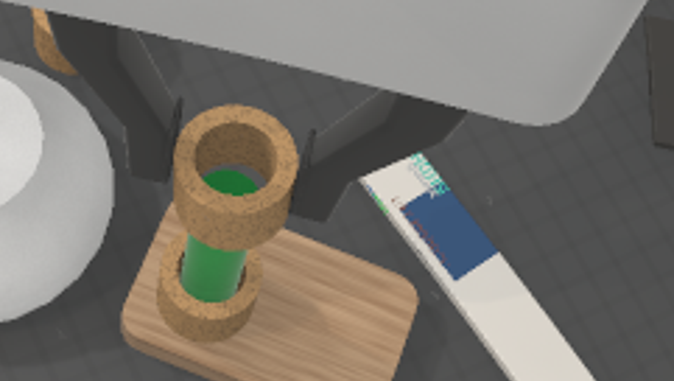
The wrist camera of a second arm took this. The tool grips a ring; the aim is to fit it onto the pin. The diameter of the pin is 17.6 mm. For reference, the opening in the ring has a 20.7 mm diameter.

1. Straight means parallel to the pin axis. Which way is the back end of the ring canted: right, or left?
It's canted left.
